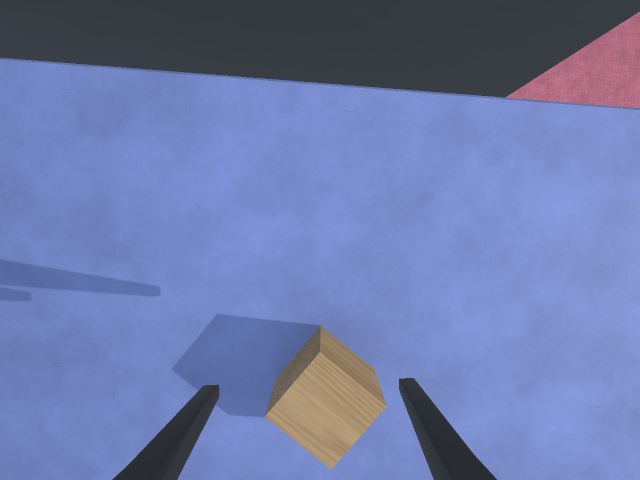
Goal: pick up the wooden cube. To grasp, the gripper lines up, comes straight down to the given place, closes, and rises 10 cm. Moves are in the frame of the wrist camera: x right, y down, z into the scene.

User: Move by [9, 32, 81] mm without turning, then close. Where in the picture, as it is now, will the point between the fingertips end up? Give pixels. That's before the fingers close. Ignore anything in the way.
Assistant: [325, 387]

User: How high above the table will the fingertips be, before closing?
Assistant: 29 mm

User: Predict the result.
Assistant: It's held firmly, and lifts cleanly.

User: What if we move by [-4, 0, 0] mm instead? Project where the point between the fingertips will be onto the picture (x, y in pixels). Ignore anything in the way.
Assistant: [299, 387]

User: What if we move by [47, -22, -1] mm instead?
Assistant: [412, 339]
